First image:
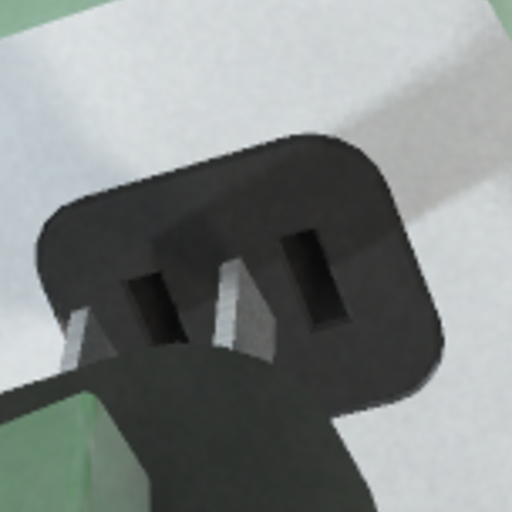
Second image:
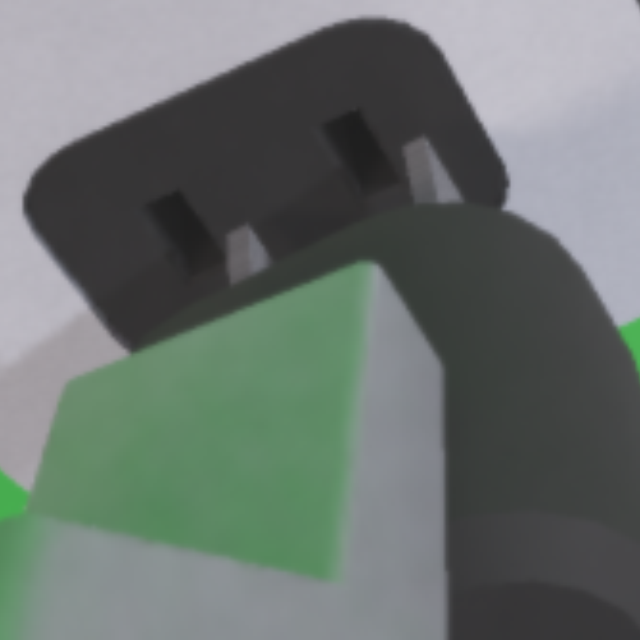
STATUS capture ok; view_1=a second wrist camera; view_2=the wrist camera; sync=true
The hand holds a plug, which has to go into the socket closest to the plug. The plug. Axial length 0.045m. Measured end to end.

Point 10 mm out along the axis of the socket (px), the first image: (216, 367)
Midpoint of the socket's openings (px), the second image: (273, 198)
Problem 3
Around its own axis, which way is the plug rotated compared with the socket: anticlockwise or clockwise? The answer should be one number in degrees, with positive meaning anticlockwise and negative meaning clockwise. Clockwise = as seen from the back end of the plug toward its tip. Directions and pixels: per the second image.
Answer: 3
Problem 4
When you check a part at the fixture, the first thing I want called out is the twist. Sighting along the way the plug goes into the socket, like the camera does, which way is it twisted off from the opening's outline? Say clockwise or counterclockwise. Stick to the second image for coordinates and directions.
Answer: counterclockwise
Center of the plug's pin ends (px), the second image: (347, 217)
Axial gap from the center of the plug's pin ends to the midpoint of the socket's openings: 2.7 mm
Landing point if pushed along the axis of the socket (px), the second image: (340, 187)
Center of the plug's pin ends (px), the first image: (173, 313)
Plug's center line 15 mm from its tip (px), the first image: (154, 457)
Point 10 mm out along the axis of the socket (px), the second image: (296, 316)
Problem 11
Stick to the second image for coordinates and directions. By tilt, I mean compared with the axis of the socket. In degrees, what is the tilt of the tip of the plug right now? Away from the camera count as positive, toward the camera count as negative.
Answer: +12°
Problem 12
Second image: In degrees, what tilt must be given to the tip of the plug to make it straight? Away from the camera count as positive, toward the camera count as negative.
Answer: -12°
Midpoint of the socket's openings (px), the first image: (235, 300)
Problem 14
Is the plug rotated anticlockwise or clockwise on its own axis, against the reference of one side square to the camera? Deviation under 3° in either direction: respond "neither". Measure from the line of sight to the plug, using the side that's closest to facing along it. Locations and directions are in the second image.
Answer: Anticlockwise
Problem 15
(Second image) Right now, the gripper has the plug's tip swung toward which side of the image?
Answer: Right
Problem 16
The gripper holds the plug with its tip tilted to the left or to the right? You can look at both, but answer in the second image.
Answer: The tip is tilted to the right.
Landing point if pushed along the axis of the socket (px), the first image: (178, 296)
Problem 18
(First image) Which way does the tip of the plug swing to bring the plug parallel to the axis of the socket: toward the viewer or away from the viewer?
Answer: Away
